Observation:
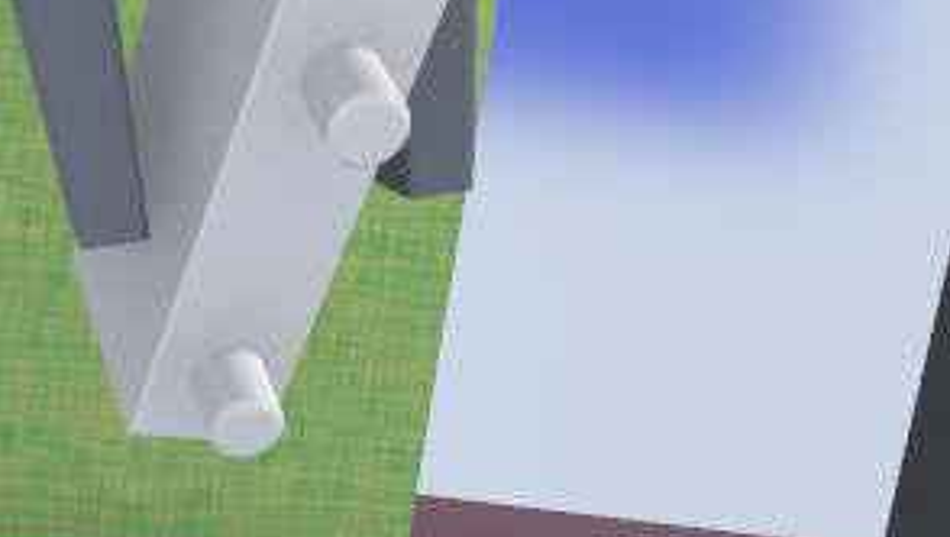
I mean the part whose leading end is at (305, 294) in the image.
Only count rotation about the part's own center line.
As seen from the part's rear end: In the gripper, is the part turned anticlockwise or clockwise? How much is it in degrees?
anticlockwise, 21°

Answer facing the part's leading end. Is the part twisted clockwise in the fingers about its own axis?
yes

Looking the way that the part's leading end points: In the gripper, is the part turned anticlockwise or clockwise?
anticlockwise
